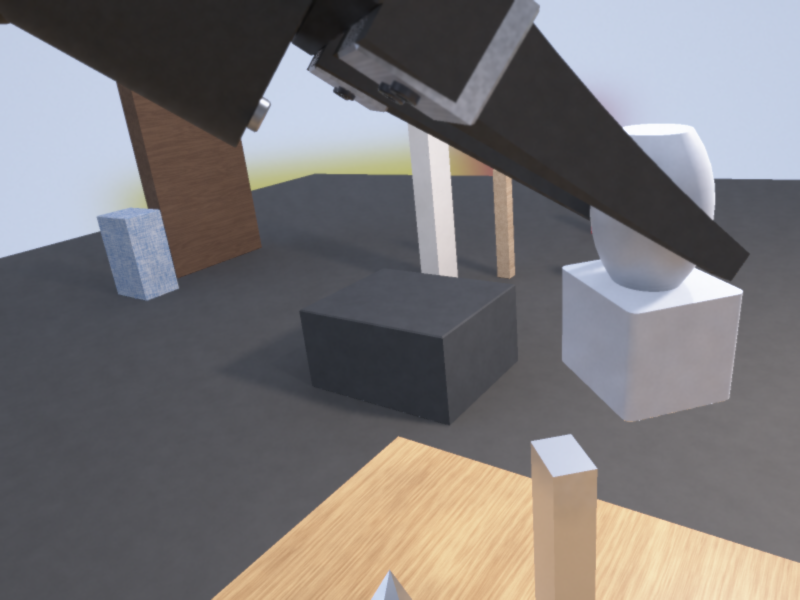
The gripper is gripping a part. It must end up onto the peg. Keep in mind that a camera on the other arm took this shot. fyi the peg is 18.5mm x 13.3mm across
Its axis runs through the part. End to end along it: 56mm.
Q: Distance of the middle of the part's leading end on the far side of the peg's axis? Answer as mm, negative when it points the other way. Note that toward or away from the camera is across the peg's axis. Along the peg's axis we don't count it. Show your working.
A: Bottom at (639, 377), peg at (562, 454)
Gap along the axis ≈ 40.6 mm
Pushed straight on, it lands at (633, 519)
Its miss has a component of 57.7 px closer to the camera
Scale that way ≈ 2.28 px/mm
Offset = 57.7 / 2.28 = 25.3 mm
=> -25.3
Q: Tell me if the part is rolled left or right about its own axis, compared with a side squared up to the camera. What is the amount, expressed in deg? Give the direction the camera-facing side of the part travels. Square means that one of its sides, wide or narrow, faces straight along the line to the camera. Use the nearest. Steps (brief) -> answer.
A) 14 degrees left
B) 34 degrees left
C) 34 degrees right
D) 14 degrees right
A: Across its bottom, its midline runs from (589, 388) to (687, 367)
Square to the camera, that would run from (583, 372) to (698, 383)
So it's rolled about 34° right
=> C
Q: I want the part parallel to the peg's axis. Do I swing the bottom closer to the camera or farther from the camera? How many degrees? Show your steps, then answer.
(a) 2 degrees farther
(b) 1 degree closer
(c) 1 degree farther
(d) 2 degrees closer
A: If it were straight, the part would be seen about 62° from end-on
It's seen about 60° from end-on
Its top leans 62 - 60 = 2° closer to the camera, so its bottom points farther from the camera
=> d
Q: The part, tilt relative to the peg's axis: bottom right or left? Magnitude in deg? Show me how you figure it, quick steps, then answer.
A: Bottom at (639, 377)
50 mm back along its center line: (652, 159)
If it were straight, that would be at (648, 157)
The difference has a component of 3.2 px right
At about 5.37 px/mm, that's 3.2 / 5.37 = 0.6 mm
Its top leans asin(0.6 / 50) = 1° that way, so its bottom points left
=> Left, 1 degree
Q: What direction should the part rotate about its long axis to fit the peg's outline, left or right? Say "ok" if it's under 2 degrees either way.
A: Left
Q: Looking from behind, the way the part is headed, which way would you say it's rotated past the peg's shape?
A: Counterclockwise.
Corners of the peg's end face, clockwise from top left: (530, 441), (571, 434), (597, 468), (553, 477)
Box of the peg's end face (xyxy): [530, 434, 597, 477]
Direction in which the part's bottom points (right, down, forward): [0.09, 0.92, 0.38]
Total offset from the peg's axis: 31.5 mm
